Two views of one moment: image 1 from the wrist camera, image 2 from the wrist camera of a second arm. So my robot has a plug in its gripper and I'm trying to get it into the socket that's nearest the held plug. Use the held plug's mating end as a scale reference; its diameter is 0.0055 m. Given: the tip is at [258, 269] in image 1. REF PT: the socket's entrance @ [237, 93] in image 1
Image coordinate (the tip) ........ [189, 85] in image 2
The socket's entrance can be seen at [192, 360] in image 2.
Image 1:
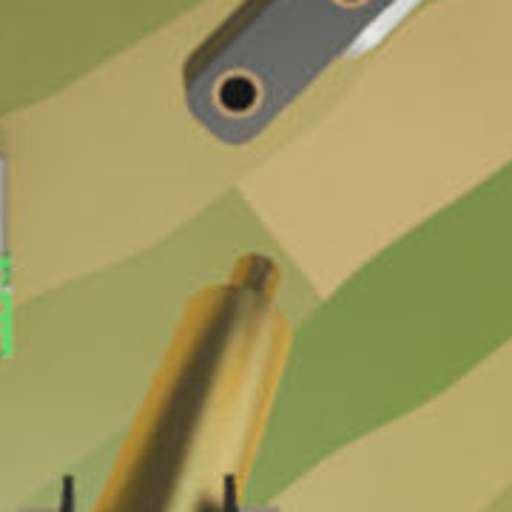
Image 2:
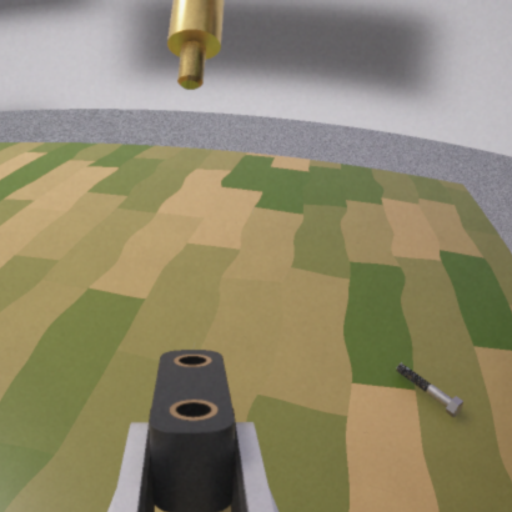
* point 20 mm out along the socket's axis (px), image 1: [249, 133]
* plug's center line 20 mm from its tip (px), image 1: [213, 387]
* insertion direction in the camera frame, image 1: [-0.04, -0.40, 0.91]
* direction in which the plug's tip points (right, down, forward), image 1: [0.27, -0.55, 0.79]
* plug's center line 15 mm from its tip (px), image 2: [195, 32]
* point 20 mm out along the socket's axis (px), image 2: [192, 269]
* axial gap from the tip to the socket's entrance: 59.2 mm
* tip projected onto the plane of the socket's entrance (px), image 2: [192, 354]
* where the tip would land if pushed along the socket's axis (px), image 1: [221, 110]
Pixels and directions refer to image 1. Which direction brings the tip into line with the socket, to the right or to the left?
right
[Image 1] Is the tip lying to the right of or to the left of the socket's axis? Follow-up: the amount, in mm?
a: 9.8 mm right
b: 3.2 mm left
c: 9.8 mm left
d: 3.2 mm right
b
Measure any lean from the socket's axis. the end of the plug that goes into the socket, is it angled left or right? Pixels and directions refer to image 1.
right
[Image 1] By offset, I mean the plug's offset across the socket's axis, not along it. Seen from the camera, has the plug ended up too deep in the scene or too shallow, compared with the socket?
Too deep
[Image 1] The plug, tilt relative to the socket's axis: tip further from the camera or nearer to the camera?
nearer
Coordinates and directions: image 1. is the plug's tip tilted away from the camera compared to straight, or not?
no
